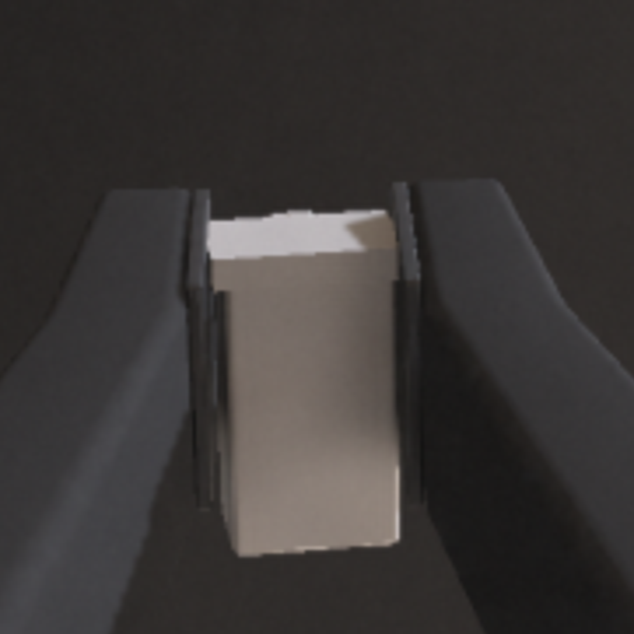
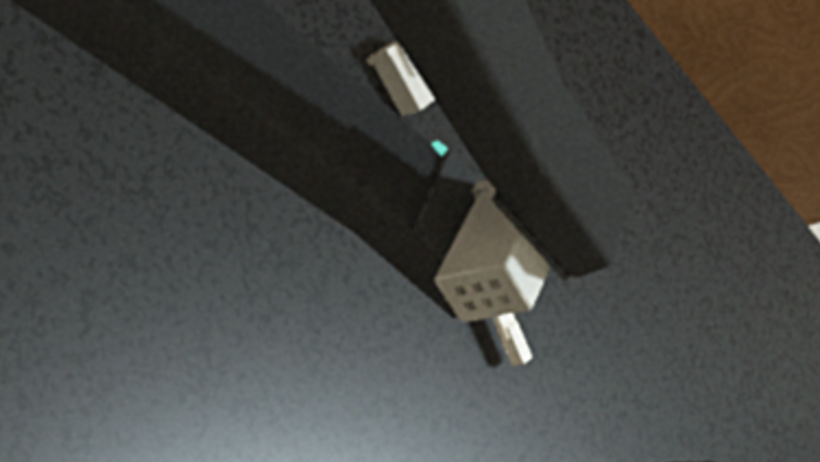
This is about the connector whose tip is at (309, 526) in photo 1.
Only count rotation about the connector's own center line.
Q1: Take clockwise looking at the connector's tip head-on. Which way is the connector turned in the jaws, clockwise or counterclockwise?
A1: Clockwise
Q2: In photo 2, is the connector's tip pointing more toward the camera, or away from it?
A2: Toward
